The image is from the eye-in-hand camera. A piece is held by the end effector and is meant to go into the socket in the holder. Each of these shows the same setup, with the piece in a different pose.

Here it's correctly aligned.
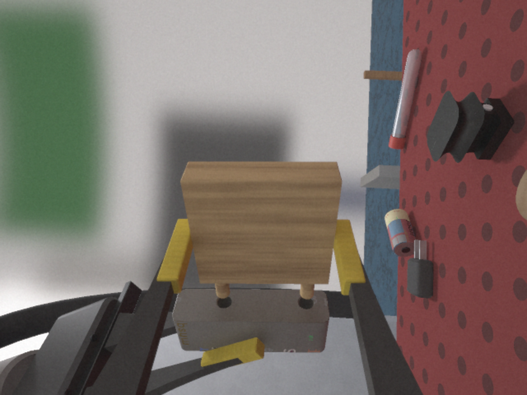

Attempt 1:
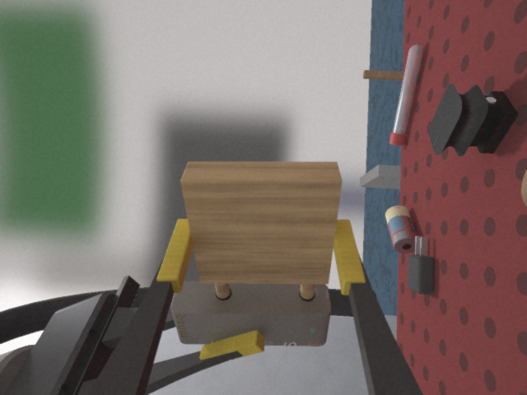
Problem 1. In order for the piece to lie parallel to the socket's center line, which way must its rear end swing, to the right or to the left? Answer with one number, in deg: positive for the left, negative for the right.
0

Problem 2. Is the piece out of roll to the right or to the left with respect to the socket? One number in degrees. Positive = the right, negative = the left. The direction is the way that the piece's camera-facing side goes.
0

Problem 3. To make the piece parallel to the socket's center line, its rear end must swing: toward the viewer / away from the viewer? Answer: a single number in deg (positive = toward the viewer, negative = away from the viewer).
0

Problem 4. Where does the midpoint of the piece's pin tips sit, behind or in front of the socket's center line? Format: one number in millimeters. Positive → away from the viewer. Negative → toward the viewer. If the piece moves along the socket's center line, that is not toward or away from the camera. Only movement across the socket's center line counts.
0

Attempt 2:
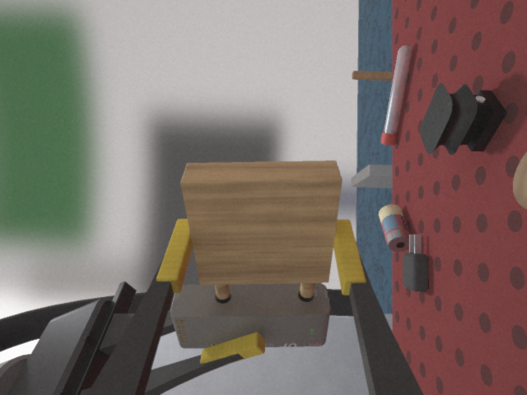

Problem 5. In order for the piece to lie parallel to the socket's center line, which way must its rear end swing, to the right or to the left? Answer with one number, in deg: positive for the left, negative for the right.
0

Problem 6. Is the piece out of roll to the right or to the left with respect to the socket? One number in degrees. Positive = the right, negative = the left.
0

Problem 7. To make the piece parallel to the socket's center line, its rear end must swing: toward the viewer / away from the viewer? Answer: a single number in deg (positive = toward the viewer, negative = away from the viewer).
0

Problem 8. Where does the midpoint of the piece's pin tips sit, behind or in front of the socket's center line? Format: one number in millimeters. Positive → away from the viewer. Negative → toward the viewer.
0

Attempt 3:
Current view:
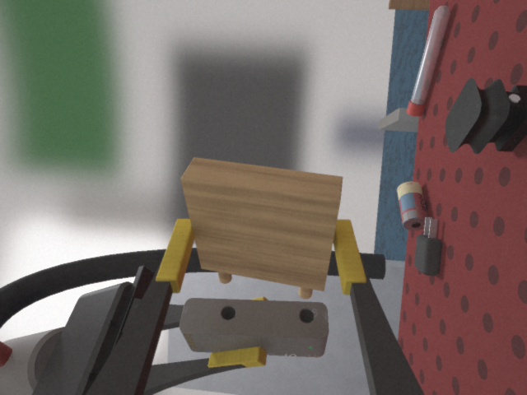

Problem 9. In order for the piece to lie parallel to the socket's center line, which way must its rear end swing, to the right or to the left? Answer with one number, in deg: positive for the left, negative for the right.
2

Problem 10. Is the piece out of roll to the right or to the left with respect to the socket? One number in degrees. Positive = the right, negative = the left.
-9

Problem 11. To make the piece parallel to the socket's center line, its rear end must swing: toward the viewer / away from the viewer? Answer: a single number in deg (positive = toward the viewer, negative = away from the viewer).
3

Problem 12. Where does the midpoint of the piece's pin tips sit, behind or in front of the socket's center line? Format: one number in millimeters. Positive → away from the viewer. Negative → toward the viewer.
7

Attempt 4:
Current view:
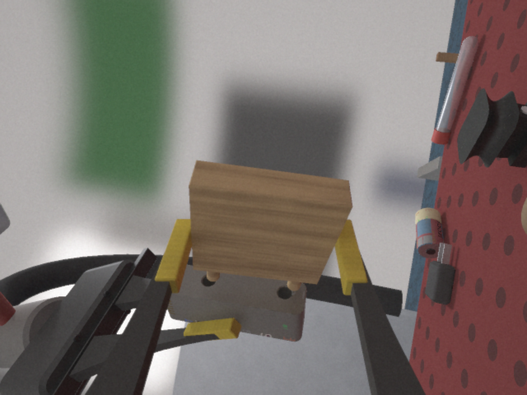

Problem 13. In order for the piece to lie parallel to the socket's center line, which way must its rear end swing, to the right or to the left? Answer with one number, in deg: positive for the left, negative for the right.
8

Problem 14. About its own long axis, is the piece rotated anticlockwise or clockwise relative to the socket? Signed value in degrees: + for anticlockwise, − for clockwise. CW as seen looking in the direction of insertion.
9

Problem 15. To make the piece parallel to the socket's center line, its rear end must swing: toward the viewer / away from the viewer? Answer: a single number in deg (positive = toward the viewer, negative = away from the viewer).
-8

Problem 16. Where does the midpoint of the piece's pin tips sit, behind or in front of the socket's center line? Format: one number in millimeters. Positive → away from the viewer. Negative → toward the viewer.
-2

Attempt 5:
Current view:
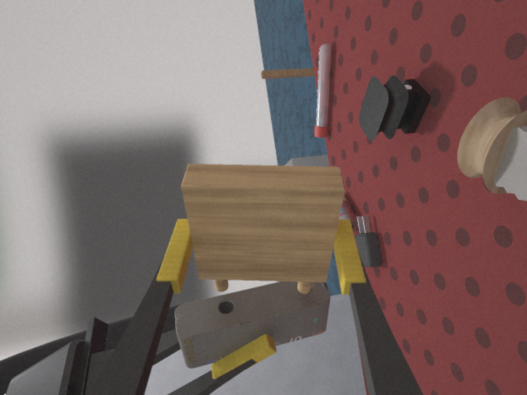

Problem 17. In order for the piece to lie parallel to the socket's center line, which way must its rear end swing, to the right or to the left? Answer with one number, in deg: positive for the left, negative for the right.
1

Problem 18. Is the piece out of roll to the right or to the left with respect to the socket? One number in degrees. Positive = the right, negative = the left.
-17

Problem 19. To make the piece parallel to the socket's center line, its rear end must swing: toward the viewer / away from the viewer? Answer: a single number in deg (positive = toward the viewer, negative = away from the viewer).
-6

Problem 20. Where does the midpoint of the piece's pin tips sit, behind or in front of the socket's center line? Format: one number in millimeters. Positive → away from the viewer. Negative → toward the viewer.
2

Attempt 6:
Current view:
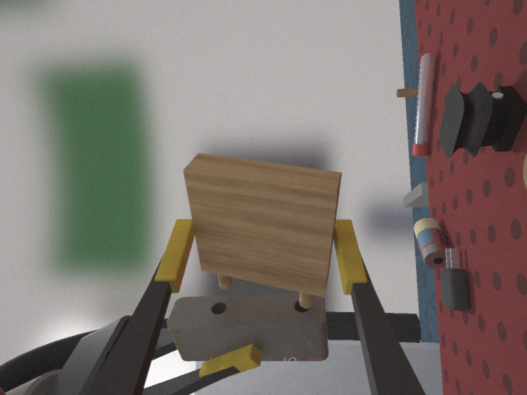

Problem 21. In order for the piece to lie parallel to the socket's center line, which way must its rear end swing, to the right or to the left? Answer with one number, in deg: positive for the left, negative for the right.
6

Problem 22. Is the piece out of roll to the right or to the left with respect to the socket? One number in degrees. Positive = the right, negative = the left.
-12

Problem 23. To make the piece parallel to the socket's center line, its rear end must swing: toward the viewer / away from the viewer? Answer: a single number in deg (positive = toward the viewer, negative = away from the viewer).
-6

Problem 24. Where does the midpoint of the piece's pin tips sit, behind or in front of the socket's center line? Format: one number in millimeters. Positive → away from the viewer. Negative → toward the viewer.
4

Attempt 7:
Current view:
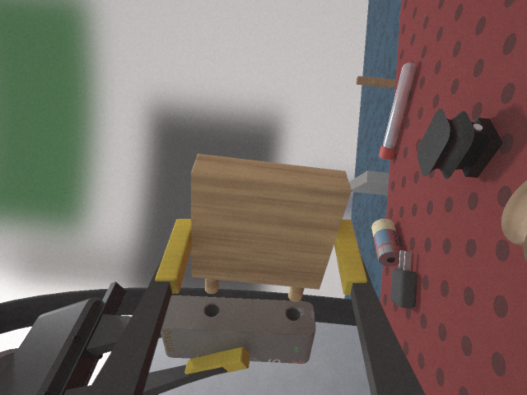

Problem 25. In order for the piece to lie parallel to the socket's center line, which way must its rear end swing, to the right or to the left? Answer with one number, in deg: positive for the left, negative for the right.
4

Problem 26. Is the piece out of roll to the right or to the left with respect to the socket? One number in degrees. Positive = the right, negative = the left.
0

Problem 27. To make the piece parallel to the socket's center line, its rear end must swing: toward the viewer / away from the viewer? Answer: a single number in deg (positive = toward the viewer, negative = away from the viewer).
0

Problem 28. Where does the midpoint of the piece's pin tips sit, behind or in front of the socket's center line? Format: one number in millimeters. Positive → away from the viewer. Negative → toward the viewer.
3
